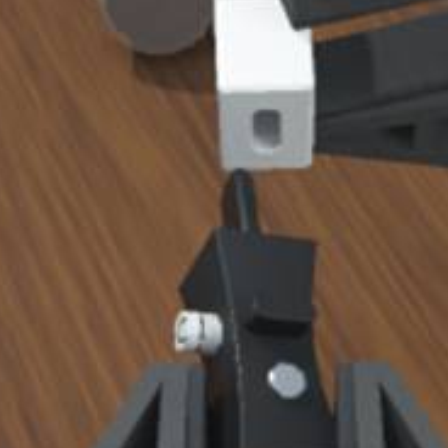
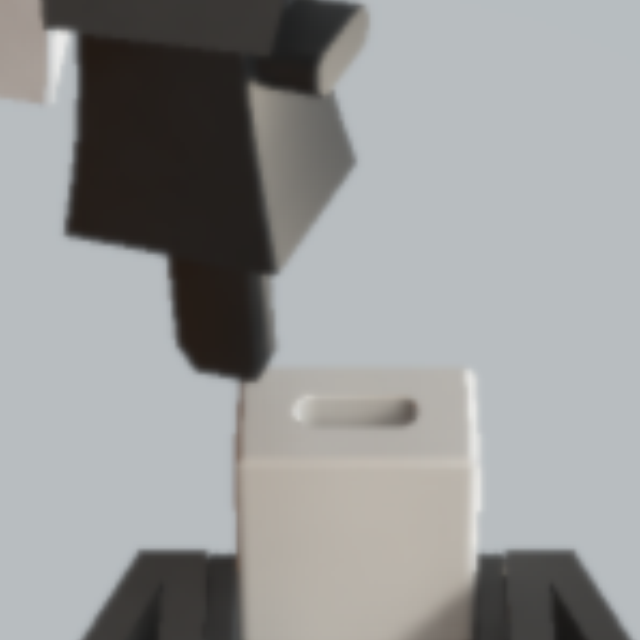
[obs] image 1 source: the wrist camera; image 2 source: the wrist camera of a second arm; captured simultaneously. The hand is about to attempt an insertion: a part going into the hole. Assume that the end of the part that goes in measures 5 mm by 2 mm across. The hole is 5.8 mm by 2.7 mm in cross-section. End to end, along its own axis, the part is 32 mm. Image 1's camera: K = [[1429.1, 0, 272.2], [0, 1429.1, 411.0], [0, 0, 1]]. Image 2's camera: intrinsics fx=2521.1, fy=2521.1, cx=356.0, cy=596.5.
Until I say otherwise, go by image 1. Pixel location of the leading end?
(235, 179)

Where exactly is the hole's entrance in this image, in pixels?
(266, 131)

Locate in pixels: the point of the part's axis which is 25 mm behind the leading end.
(264, 408)

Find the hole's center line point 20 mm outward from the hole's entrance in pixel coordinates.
(277, 311)

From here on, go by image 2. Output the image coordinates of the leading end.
(228, 369)

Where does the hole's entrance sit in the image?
(356, 410)

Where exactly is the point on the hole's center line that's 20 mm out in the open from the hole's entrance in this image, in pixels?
(356, 28)

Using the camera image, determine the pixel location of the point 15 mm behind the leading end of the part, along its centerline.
(203, 103)

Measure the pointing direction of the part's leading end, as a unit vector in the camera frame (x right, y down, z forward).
[0.04, 0.74, 0.67]

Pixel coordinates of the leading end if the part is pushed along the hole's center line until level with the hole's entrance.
(228, 376)

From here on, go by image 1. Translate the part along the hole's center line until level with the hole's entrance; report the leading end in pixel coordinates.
(234, 175)

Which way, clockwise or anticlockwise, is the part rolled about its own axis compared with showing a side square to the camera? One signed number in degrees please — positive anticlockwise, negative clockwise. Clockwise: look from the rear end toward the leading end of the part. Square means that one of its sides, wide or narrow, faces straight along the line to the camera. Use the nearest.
-25

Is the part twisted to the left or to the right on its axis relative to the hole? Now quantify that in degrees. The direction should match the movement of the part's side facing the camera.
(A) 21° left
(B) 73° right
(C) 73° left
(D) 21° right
D

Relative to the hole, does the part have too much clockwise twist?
Yes.

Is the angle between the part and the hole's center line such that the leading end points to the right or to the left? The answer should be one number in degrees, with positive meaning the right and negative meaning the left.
-4

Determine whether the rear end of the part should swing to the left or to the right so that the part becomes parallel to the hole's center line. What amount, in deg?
Left, 4°

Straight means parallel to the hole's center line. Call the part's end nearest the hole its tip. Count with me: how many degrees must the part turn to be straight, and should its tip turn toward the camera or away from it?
2 degrees, away from the camera.

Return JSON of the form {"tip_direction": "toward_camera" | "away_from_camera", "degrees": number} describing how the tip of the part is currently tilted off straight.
{"tip_direction": "toward_camera", "degrees": 2}

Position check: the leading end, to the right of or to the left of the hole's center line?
Left

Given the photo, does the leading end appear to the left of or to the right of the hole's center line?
Left

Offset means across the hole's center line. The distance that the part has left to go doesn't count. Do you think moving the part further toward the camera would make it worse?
No

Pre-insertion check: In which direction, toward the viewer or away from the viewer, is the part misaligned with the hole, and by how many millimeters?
Away from the viewer, 6.3 mm

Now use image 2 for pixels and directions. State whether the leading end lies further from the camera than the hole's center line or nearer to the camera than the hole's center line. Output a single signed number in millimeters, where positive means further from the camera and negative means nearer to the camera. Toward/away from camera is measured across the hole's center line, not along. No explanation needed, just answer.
+3.3

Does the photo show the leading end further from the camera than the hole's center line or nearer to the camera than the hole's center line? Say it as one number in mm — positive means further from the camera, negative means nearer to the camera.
+3.3

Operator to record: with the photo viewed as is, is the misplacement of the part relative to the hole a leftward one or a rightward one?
Leftward
